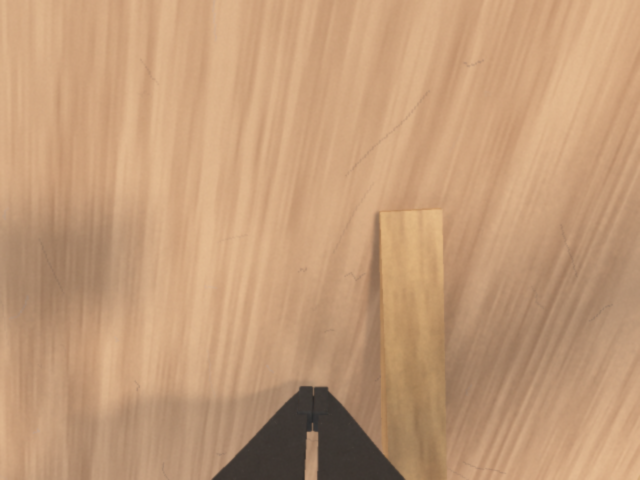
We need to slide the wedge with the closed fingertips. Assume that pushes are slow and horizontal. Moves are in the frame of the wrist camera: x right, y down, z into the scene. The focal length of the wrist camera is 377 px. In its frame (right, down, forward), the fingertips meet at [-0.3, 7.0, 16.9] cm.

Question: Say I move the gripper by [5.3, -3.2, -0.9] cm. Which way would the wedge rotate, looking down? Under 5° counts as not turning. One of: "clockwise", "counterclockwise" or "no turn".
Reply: clockwise
